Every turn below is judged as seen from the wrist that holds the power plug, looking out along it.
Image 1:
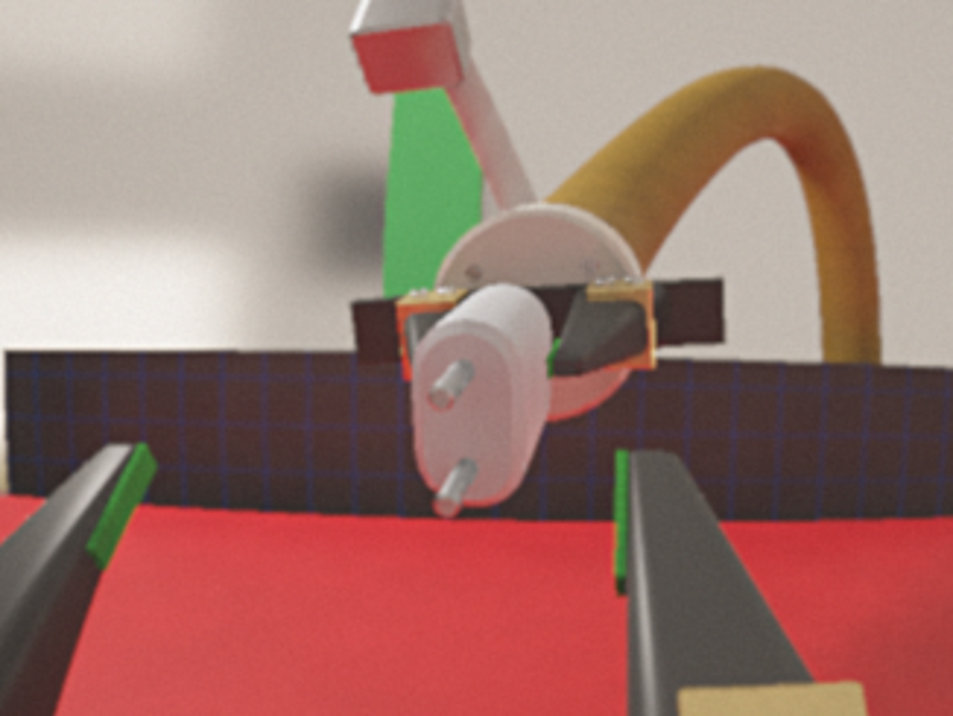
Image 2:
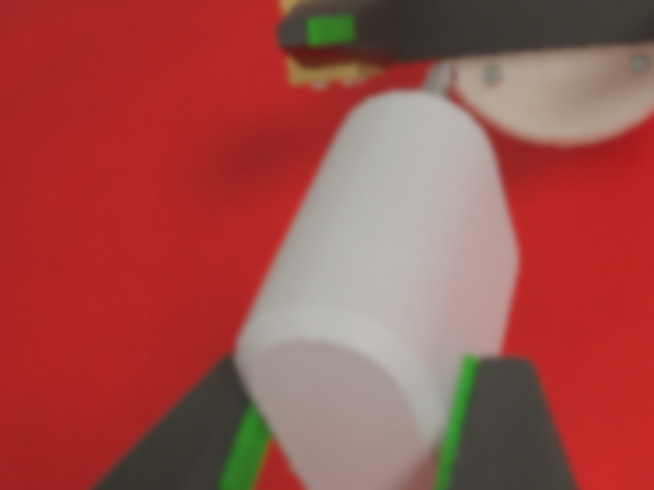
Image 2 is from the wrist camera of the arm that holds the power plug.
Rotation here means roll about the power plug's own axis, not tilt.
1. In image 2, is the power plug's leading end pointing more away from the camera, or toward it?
Away
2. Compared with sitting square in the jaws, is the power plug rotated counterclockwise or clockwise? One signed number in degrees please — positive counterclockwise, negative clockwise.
5
